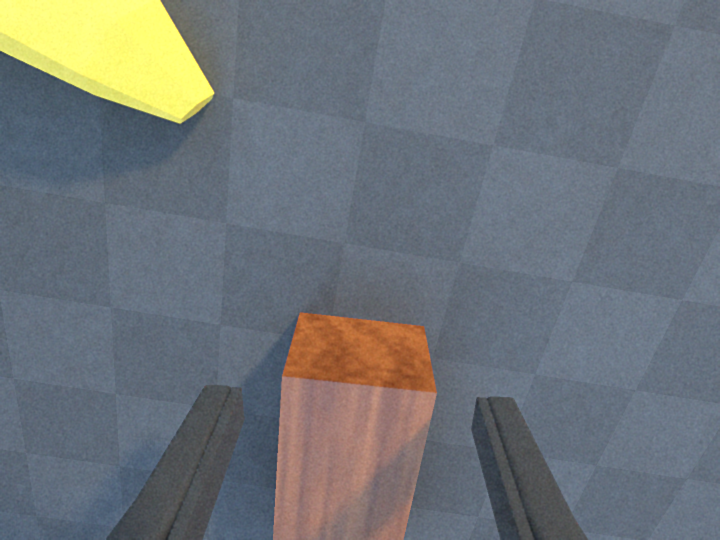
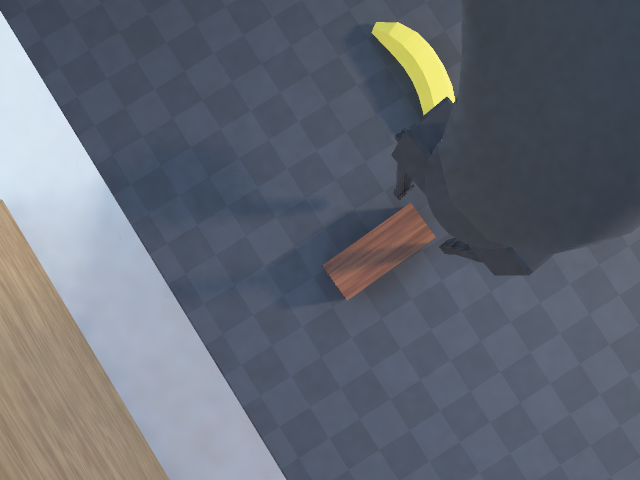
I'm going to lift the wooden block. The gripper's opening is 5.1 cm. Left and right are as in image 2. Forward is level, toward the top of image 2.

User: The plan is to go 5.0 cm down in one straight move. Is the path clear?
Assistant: No
